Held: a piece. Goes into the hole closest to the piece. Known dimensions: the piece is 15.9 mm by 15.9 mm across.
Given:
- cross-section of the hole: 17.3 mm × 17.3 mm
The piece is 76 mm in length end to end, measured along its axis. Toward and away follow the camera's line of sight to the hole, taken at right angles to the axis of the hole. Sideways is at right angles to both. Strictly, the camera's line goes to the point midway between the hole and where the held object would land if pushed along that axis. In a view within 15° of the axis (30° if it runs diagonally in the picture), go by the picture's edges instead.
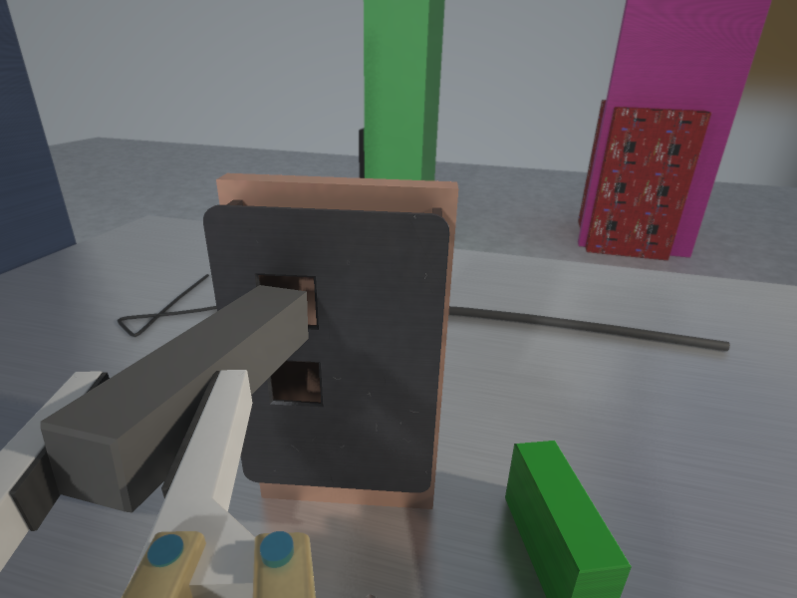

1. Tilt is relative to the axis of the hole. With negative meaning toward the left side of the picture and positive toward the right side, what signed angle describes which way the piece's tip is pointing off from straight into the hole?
+12.5°

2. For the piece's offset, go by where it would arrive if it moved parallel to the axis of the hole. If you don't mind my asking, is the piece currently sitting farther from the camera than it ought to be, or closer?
farther

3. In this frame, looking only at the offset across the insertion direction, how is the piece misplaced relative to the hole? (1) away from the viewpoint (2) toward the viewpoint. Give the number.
1
